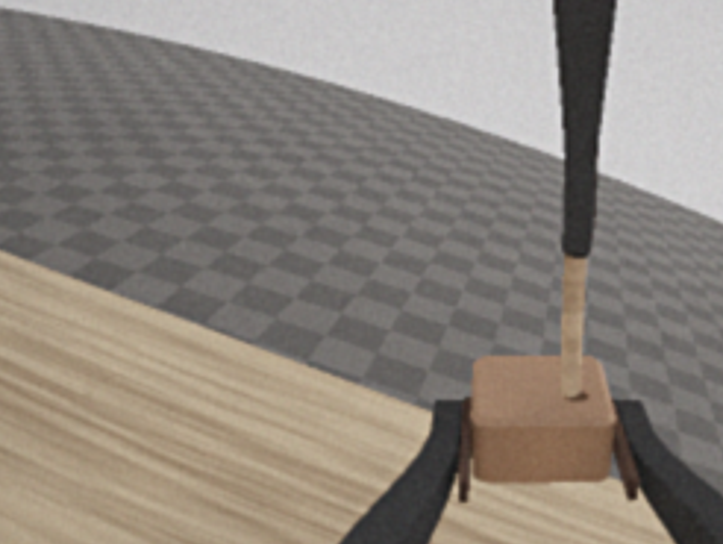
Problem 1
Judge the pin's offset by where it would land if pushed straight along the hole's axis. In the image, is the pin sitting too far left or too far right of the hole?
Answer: Left
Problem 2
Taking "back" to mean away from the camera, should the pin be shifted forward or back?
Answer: back
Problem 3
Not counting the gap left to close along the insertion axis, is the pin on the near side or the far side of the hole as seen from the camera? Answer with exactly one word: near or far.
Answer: near
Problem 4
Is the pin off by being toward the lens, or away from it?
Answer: Toward the lens, 4 mm.
